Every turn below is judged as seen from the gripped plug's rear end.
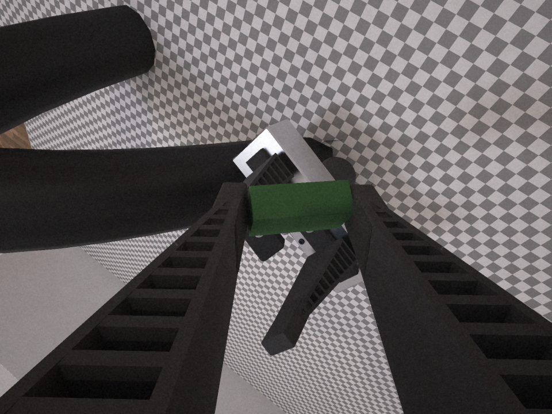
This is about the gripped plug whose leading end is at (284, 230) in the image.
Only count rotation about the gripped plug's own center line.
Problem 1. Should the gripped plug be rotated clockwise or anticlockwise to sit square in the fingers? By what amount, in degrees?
Clockwise, 9°
